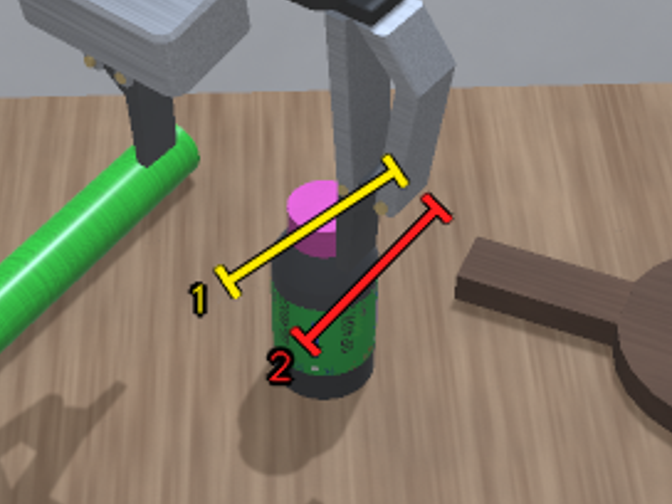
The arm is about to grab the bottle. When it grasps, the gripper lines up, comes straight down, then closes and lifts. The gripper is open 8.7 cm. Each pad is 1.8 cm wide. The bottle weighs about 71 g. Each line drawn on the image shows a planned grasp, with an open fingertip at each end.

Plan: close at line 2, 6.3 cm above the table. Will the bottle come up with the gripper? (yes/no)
no
